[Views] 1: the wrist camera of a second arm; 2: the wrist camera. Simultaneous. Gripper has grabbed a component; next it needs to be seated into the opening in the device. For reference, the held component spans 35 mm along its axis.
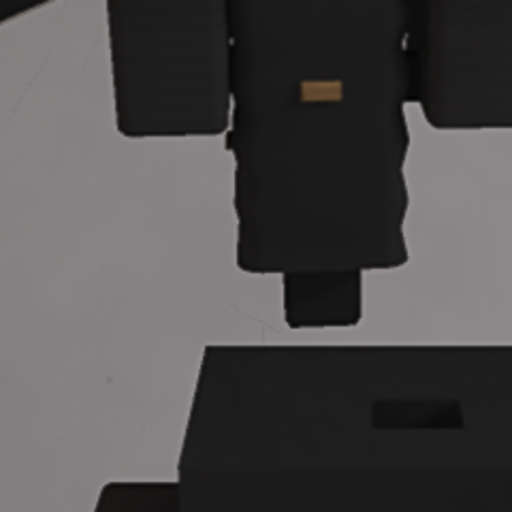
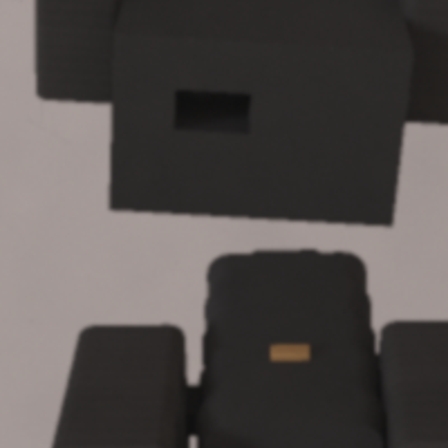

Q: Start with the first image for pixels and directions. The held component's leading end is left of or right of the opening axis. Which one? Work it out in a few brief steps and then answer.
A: Tip at (322, 318), opening at (417, 413)
Gap along the axis ≈ 0.2 mm
Pushed straight in, it lands at (322, 319)
Its miss has a component of 94.6 px left
Scale that way ≈ 10.79 px/mm
Offset = 94.6 / 10.79 = 8.8 mm
So: Left
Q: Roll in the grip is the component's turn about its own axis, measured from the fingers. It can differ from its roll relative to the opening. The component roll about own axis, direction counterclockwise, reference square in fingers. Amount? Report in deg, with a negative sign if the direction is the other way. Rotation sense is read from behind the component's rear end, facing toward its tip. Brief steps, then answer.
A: Across its tip, its midline runs from (290, 319) to (354, 316)
Square in the fingers, that would run from (290, 319) to (354, 316)
So it's rolled about 0°
So: 0
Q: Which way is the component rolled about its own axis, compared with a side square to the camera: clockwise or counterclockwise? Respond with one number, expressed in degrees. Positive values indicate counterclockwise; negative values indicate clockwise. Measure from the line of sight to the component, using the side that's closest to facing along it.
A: 3
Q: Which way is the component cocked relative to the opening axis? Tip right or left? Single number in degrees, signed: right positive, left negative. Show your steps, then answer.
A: Tip at (322, 318)
30 mm back along its center line: (316, 19)
If it were straight, that would be at (317, 19)
The difference has a component of 1.2 px left
At about 11.3 px/mm, that's 1.2 / 11.3 = 0.1 mm
Its rear end leans asin(0.1 / 30) = 0° that way
So: 0
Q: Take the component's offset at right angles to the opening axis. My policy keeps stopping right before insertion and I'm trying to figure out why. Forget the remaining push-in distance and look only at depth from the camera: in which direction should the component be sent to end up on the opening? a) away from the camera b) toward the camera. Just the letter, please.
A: b
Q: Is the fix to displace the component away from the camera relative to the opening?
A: No
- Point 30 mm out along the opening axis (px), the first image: (424, 79)
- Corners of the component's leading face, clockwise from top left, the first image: (289, 311), (352, 308), (355, 325), (290, 328)
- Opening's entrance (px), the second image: (212, 111)
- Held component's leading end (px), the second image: (285, 264)
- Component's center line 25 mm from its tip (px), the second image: (290, 411)
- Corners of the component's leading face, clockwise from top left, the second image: (255, 249), (315, 248), (315, 278), (256, 279)
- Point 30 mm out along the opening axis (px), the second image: (197, 267)
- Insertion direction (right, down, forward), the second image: [-0.02, -0.37, 0.93]
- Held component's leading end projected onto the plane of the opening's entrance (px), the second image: (285, 263)
